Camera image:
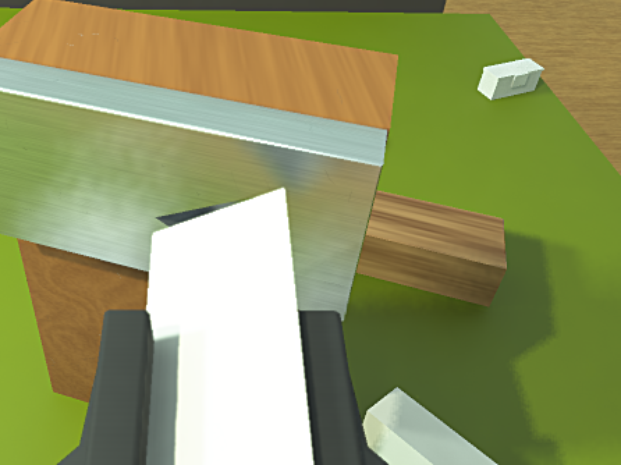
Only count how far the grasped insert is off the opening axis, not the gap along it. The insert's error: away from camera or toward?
Toward the camera.
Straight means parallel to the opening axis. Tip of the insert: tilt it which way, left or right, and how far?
18° to the right
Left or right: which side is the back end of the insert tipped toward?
Right
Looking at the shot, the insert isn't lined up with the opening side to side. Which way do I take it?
Left
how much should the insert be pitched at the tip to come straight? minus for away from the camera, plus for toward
-5°
